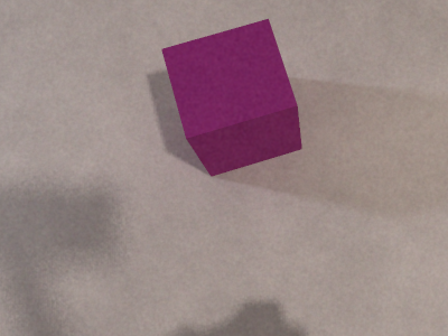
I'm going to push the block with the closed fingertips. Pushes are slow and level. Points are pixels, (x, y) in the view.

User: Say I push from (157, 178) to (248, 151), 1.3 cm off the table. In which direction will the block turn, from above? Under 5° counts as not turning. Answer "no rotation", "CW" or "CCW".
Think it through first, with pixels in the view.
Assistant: In the view, it goes mostly right.
The center of mass is at (237, 103). Projected to the push's height, it's at (241, 114).
The push's line passes below the center of mass.
Pushing right, below the center of mass, turns it counterclockwise.
Answer: CCW
